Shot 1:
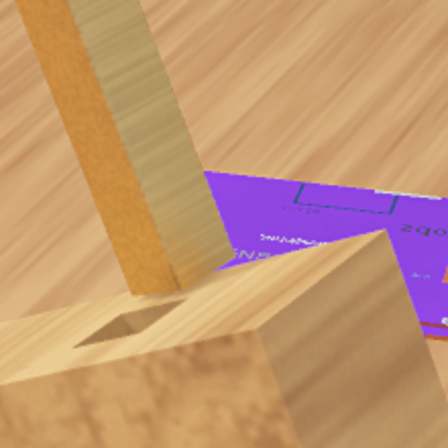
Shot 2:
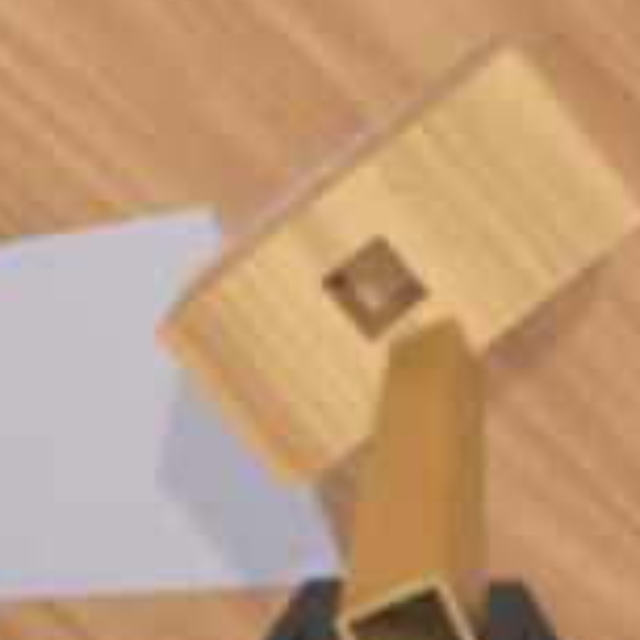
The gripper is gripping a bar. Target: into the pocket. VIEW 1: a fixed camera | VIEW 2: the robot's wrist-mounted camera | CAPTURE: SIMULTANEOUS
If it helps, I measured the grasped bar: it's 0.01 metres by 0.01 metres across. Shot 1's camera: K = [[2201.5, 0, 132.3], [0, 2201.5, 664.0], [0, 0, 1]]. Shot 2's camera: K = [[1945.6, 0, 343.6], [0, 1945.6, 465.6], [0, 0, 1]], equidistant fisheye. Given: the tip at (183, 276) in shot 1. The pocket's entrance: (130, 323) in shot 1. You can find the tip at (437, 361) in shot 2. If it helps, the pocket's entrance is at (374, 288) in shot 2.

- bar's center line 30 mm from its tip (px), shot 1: (91, 38)
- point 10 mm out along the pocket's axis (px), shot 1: (98, 243)
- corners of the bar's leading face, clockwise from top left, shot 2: (388, 344), (454, 313), (486, 378), (419, 408)
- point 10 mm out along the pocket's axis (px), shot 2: (372, 303)
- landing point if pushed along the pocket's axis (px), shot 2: (437, 359)
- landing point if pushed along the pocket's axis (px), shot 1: (186, 282)
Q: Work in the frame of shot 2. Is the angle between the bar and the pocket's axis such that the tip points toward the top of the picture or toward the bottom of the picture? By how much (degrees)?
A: 0°
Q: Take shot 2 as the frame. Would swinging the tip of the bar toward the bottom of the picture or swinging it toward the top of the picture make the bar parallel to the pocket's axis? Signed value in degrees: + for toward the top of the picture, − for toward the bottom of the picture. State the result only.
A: 0
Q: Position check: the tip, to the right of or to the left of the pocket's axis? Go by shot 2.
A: right
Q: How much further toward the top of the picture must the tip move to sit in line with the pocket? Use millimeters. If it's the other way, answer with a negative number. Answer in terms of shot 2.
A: +10
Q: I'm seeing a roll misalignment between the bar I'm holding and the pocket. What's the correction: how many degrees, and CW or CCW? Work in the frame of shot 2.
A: 13° CCW
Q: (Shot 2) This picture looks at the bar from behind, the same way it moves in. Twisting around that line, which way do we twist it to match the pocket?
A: Counterclockwise.
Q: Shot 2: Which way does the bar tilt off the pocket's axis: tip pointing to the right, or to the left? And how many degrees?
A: right, 2°
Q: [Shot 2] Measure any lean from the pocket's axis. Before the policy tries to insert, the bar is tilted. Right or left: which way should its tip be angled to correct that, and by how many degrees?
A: Left, 2 degrees
